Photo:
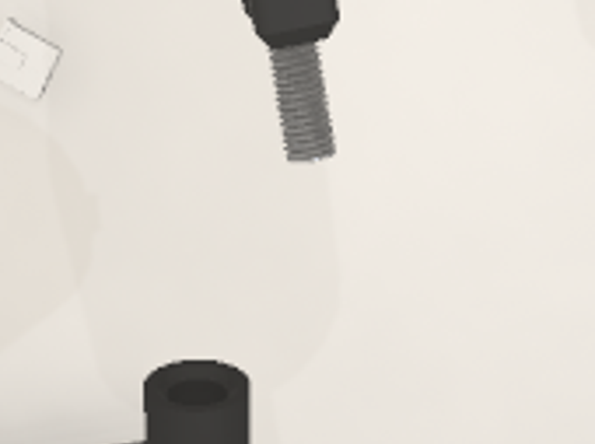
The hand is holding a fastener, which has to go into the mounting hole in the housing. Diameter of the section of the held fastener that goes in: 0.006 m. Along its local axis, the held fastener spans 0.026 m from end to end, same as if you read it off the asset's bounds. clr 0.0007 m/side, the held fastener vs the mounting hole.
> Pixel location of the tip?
(311, 156)

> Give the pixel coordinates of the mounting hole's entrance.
(197, 384)

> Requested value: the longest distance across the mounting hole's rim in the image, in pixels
62 px

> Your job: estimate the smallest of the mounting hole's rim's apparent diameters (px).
30 px

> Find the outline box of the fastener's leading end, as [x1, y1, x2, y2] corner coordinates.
[286, 149, 336, 163]

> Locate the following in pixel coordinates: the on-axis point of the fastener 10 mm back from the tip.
(297, 71)

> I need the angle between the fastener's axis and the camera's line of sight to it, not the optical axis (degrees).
77 deg

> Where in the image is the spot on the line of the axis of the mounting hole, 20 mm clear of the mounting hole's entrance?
(193, 226)

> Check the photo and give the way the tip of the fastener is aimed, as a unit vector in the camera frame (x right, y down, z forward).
[0.19, 0.96, 0.20]

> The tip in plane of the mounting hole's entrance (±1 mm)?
No

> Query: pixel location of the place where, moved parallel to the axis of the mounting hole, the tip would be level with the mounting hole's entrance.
(308, 371)

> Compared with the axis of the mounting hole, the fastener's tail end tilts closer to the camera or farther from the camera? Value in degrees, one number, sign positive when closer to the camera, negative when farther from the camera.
-3

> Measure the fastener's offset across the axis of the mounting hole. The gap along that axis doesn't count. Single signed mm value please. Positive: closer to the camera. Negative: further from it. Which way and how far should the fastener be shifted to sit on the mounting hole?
3.5

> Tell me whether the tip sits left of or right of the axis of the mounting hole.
Right

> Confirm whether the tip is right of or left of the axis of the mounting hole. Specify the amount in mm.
Right, 13.5 mm

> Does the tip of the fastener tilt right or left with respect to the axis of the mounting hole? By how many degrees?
Right, 10 deg

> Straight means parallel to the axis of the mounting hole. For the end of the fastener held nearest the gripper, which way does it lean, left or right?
left
